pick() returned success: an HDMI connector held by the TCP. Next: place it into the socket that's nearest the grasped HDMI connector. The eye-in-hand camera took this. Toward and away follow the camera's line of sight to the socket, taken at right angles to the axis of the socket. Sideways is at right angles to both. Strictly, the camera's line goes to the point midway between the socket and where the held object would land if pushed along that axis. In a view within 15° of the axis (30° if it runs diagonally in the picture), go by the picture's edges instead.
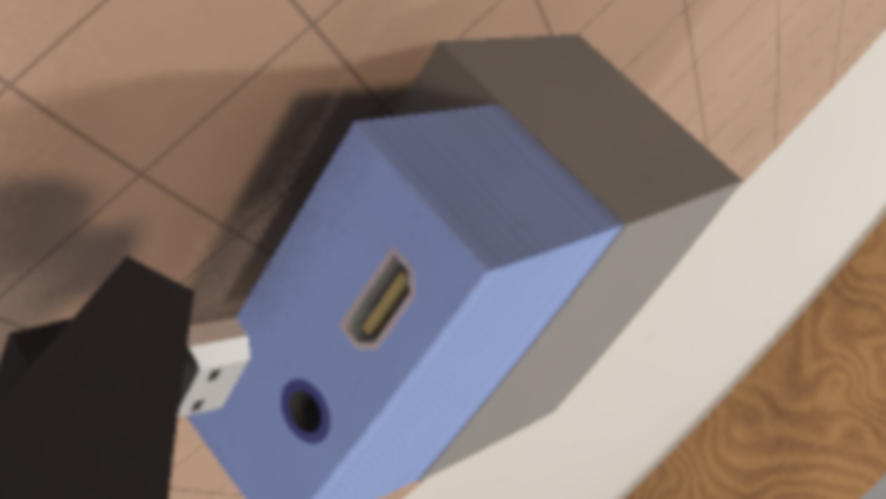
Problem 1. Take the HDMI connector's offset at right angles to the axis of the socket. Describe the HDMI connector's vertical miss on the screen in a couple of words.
Too far down
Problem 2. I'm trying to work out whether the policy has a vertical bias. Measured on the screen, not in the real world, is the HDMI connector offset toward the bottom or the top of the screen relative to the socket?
Bottom
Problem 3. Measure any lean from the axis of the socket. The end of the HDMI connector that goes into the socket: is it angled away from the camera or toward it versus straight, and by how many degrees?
Toward the camera, 5.8°
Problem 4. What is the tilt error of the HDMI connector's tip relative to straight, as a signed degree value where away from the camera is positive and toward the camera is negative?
-5.8°
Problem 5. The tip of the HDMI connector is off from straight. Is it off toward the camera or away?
toward
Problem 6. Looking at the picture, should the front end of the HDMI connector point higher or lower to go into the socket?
higher
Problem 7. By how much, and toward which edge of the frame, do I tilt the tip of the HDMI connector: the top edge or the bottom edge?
3.2° toward the top edge
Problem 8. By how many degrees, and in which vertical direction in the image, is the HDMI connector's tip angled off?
3.2° down
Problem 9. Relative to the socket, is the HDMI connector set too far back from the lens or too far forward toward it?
Too far back from the lens, 4.9 mm.
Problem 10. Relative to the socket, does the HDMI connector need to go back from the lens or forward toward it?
Forward toward the lens, 4.9 mm.
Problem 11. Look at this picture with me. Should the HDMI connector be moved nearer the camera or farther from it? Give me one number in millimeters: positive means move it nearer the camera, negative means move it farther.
+4.9 mm
